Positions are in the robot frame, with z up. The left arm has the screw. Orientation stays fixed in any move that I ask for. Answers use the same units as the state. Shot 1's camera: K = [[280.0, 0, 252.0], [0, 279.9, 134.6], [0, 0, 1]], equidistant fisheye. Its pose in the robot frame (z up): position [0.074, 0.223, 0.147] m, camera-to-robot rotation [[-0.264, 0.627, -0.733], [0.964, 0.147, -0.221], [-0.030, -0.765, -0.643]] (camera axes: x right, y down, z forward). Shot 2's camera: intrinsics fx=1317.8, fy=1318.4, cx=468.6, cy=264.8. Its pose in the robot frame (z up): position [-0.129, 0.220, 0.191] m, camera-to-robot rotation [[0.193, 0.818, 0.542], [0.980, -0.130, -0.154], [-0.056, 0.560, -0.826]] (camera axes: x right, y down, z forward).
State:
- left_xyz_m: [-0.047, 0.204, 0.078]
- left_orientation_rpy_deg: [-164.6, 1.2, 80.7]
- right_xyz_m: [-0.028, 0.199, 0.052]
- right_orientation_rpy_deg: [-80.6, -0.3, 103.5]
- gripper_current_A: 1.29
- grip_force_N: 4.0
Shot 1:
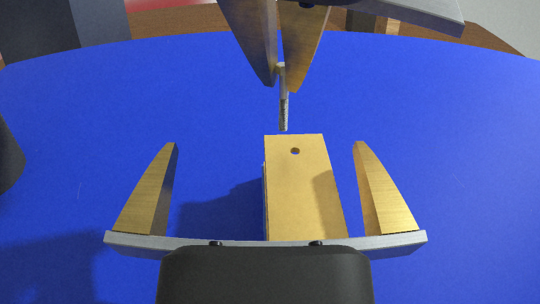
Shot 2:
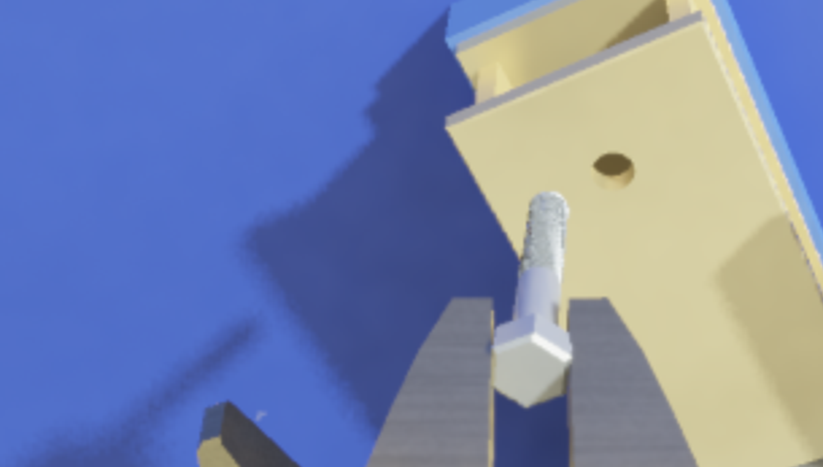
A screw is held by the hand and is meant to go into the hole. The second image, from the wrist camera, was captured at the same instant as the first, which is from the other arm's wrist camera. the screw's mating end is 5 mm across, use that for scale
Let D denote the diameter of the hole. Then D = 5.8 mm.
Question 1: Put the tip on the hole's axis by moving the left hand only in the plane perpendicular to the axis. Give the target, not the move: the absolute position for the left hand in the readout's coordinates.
[-0.044, 0.212, 0.078]

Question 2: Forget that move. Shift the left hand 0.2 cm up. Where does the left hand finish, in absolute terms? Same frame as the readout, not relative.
[-0.047, 0.204, 0.080]
